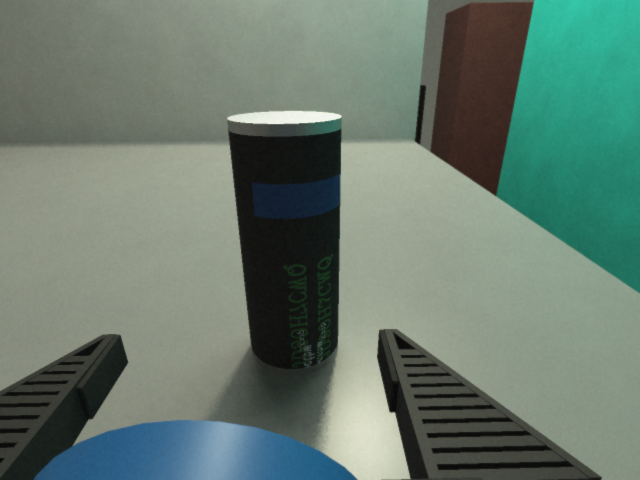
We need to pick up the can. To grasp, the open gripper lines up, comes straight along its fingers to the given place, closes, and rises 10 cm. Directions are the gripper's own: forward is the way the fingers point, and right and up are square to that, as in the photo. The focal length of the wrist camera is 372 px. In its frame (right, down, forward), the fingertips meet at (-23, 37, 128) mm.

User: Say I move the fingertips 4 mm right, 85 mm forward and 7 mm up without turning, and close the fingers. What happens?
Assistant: It's held firmly, and lifts cleanly.

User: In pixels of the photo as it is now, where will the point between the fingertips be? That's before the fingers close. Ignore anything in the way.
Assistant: (281, 230)

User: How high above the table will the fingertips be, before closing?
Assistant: 74 mm

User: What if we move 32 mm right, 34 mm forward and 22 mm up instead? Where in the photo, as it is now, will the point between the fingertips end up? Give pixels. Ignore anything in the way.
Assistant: (339, 245)

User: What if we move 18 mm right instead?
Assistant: (304, 344)

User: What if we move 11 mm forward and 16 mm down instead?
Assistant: (259, 359)

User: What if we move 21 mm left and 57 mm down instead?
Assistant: (211, 458)
